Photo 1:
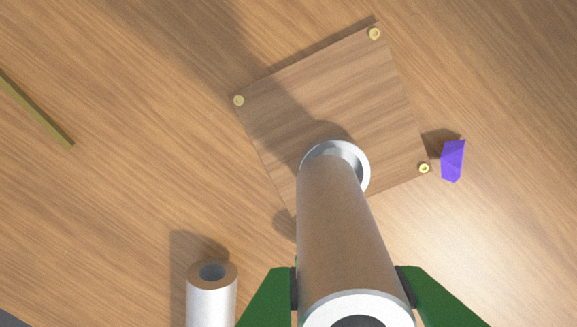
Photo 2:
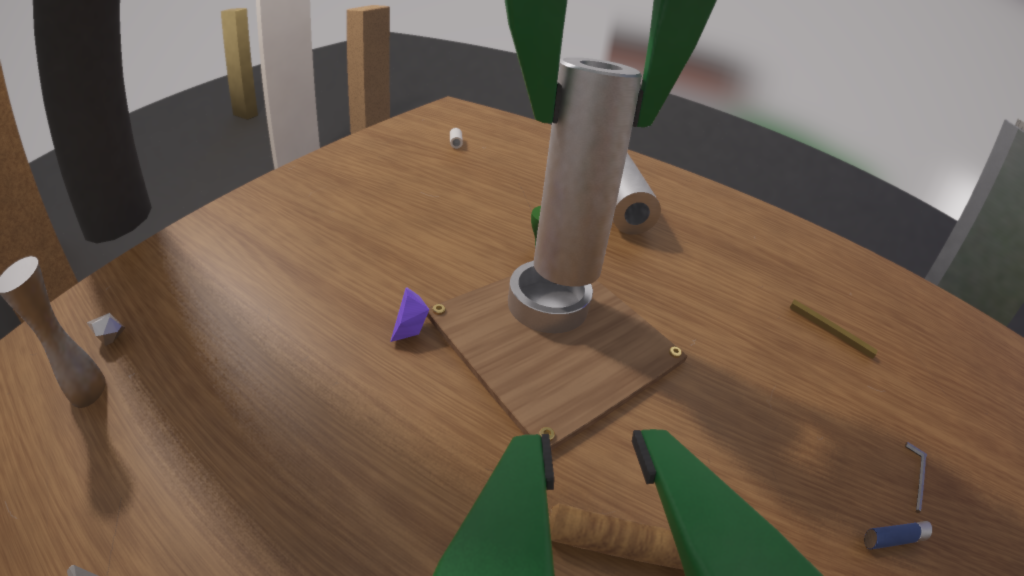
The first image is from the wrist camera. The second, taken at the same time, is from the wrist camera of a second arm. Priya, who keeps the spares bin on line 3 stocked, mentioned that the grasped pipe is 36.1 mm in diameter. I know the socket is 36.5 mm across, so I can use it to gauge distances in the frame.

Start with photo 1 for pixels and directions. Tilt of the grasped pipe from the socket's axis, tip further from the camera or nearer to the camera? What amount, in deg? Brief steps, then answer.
If it were straight, the grasped pipe would be seen about 23° from end-on
It's seen about 27° from end-on
Its rear end leans 27 - 23 = 4° further from the camera, so its tip points nearer to the camera
So: 4° nearer
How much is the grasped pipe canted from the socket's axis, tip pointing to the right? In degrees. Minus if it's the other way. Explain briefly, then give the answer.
Tip at (326, 182)
50 mm back along its center line: (335, 230)
If it were straight, that would be at (336, 225)
The difference has a component of 2.7 px to the left
At about 2.21 px/mm, that's 2.7 / 2.21 = 1.2 mm
Its rear end leans asin(1.2 / 50) = 1° that way, so its tip points to the right
So: 1
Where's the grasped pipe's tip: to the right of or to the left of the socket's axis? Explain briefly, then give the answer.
Tip at (326, 182), socket at (334, 175)
Gap along the axis ≈ 12.3 mm
Pushed straight in, it lands at (324, 175)
Its miss has a component of 10.1 px to the left
Scale that way ≈ 1.59 px/mm
Offset = 10.1 / 1.59 = 6.4 mm
So: Left
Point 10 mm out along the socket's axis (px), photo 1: (336, 181)
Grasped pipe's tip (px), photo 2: (567, 266)
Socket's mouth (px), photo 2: (551, 284)
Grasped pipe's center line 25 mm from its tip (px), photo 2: (574, 224)
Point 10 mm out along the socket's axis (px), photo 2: (554, 270)
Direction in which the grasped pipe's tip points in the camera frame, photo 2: [-0.09, 0.80, 0.59]
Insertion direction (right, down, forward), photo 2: [-0.09, 0.76, 0.64]
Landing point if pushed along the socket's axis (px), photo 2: (563, 284)
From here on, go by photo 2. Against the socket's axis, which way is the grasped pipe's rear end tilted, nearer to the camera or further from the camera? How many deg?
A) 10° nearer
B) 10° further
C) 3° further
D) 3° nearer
C
